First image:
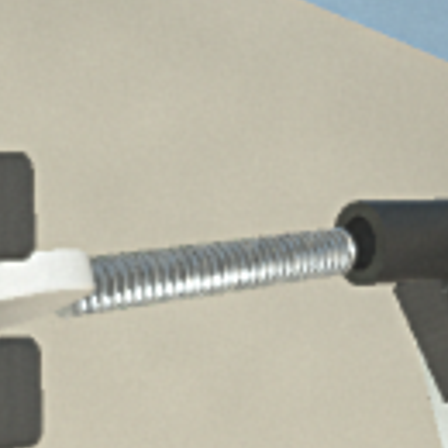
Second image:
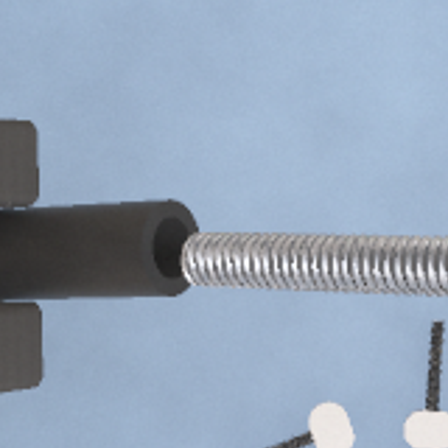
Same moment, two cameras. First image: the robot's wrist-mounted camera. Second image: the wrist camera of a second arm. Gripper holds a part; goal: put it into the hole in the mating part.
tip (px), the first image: (339, 251)
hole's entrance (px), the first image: (358, 243)
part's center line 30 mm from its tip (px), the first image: (53, 290)
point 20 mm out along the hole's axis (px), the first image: (180, 252)
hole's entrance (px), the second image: (172, 247)
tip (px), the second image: (197, 258)
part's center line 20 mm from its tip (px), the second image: (392, 264)
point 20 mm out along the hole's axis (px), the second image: (369, 239)
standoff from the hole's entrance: 3.4 mm
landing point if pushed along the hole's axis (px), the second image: (166, 260)
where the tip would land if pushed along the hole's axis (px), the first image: (366, 249)
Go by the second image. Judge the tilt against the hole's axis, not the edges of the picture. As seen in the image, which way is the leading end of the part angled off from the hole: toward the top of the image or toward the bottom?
top
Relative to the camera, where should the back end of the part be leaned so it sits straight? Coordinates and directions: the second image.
Away from the camera
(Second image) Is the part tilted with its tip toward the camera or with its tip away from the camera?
It's tilted 4° with its tip away from the camera.
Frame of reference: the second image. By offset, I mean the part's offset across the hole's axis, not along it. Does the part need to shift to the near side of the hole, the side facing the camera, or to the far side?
far
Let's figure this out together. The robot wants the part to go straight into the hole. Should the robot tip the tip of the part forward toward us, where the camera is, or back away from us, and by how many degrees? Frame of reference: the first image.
Forward toward us, 4 degrees.
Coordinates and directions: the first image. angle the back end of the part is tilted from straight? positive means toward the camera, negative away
+4°
